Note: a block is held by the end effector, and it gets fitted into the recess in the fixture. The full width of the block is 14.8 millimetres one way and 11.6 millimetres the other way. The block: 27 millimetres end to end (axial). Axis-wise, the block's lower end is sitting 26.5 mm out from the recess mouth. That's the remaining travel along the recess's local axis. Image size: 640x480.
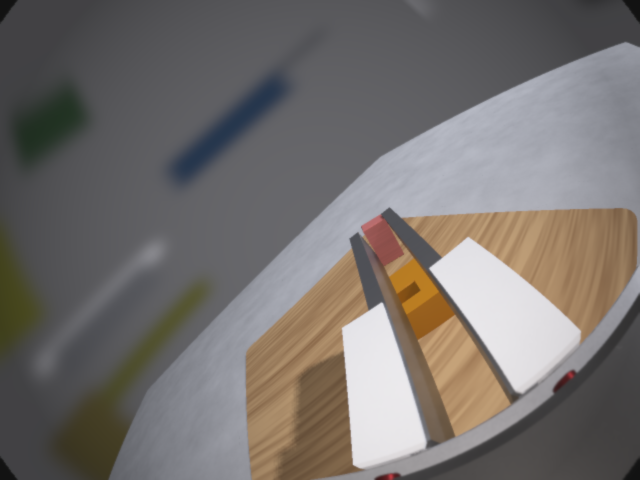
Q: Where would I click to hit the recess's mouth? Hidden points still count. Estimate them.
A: [406, 292]
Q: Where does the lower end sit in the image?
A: [392, 257]
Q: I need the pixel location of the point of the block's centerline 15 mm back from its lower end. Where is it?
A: [381, 237]
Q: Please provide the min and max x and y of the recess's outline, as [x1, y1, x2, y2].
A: [393, 280, 419, 305]
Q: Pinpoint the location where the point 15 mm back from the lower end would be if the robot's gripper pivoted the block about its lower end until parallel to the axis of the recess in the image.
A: [378, 239]
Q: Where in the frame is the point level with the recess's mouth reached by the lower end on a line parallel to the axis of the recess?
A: [412, 284]
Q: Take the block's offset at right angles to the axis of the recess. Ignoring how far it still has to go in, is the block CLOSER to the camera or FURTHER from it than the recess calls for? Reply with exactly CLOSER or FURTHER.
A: FURTHER
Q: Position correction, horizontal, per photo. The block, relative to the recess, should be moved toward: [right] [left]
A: Left
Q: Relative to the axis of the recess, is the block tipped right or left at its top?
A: Right
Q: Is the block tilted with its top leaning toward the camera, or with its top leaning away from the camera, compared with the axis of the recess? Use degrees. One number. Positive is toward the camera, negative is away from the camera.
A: 0.3
